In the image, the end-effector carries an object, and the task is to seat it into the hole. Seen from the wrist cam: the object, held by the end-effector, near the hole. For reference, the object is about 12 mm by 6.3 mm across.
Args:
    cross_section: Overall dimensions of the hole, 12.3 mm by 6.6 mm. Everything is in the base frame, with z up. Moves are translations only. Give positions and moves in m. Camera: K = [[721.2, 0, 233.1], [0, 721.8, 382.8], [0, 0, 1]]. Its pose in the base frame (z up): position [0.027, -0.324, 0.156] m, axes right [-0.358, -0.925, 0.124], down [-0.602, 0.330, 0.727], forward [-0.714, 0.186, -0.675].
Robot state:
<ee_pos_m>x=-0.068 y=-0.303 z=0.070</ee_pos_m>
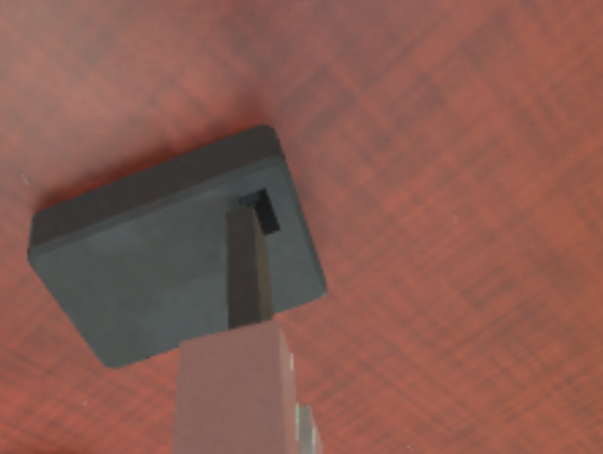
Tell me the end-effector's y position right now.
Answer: -0.303
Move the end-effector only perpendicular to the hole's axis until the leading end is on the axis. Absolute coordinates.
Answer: x=-0.068 y=-0.307 z=0.070
